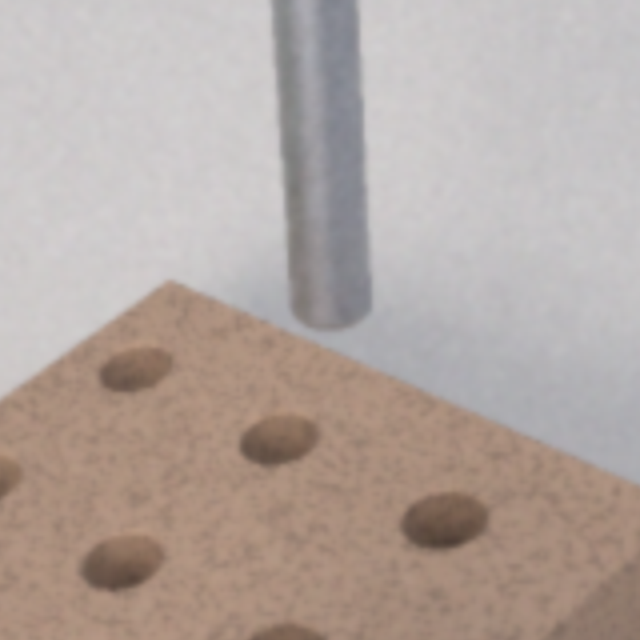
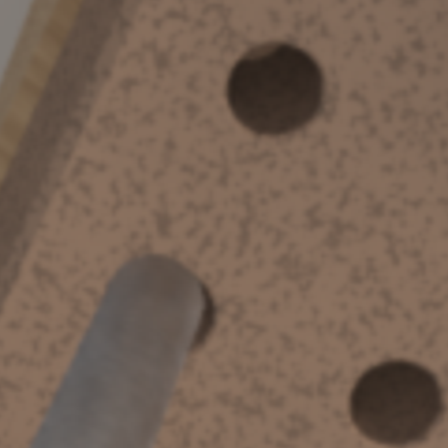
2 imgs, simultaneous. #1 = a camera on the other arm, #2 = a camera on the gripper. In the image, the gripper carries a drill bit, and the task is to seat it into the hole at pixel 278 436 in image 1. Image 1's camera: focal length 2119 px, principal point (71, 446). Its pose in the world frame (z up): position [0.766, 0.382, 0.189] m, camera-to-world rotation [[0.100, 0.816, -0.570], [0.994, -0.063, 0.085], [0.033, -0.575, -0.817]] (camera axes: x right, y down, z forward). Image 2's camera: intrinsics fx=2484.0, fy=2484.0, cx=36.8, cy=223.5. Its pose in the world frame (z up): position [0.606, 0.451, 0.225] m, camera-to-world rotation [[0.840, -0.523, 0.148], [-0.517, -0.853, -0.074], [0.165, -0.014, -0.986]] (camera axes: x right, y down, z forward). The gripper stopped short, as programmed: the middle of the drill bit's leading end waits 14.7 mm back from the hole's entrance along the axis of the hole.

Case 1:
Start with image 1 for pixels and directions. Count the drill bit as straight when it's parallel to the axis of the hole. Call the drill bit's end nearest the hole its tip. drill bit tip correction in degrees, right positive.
7
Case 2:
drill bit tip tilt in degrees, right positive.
-7
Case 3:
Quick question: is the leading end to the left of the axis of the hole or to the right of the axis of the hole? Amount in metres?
0.0076 m right
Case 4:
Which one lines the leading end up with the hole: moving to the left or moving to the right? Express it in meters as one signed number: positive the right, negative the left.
-0.0076
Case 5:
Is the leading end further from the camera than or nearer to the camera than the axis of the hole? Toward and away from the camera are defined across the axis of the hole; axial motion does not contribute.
nearer
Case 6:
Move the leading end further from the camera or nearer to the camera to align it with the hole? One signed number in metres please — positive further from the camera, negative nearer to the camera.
+0.0017
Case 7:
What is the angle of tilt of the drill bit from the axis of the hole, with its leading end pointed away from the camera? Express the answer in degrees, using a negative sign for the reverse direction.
-9
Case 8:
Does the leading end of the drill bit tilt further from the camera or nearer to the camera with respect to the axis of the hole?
nearer
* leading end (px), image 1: (332, 316)
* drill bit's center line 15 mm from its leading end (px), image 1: (324, 173)
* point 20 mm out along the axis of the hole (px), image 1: (244, 279)
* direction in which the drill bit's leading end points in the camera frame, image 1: [0.11, 0.87, 0.48]
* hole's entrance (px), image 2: (167, 314)
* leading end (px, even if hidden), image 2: (156, 296)
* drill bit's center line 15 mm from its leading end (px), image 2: (128, 362)
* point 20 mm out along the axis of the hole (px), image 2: (183, 408)
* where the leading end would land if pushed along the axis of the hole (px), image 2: (145, 234)
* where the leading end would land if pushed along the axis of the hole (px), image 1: (354, 432)
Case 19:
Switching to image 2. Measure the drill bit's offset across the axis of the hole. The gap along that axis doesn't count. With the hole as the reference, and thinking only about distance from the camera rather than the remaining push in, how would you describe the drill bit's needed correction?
Further from the camera
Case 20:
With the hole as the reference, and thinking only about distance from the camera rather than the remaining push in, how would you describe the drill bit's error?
Closer to the camera than the target
